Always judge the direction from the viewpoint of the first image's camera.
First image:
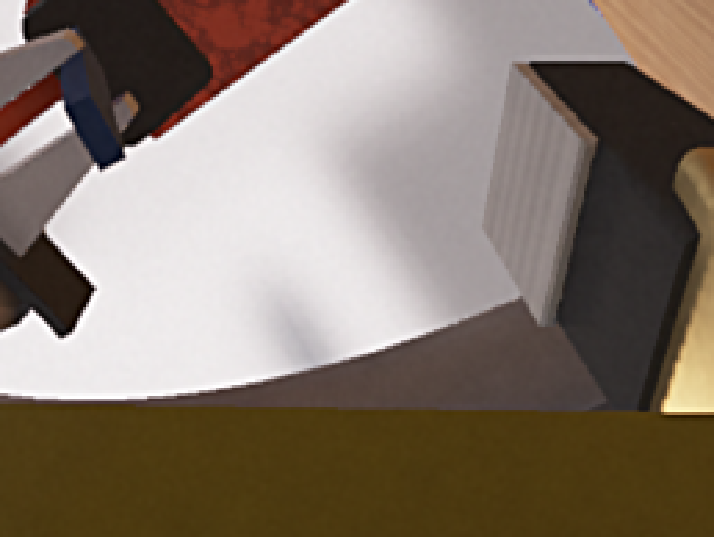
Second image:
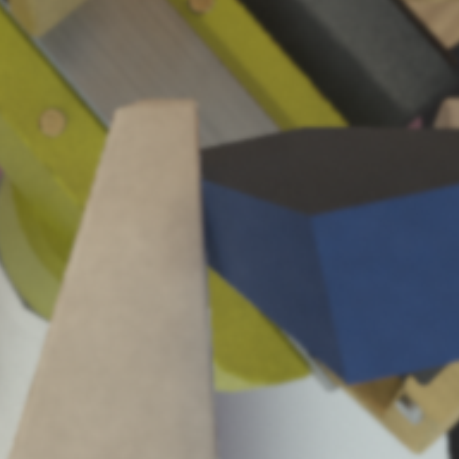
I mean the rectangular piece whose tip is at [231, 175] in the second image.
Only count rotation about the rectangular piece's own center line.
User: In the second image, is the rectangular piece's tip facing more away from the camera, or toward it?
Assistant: away
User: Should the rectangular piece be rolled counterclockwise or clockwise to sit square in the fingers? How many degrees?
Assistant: 12° counterclockwise
